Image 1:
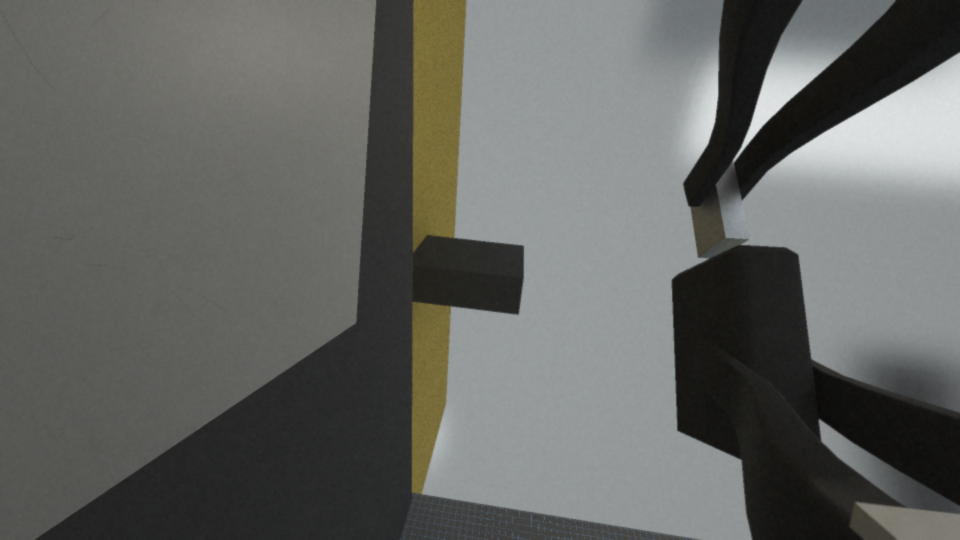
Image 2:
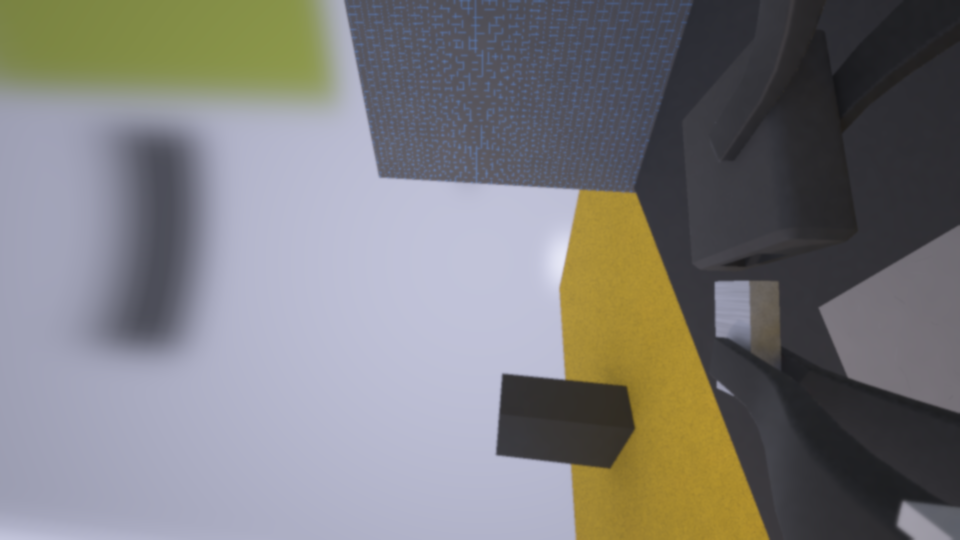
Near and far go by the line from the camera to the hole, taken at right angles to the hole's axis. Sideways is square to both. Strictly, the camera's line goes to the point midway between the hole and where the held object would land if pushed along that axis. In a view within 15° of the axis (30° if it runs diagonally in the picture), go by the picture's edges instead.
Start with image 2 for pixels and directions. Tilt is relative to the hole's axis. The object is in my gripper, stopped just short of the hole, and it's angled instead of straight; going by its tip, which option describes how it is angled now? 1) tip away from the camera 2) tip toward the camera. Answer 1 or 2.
2
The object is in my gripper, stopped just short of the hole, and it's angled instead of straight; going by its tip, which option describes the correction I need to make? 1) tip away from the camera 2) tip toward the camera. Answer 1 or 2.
1
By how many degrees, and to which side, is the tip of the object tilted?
4° to the right
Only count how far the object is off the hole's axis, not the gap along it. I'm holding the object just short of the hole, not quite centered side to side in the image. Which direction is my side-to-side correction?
Rightward.
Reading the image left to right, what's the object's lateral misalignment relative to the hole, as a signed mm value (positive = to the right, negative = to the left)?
-2.0 mm
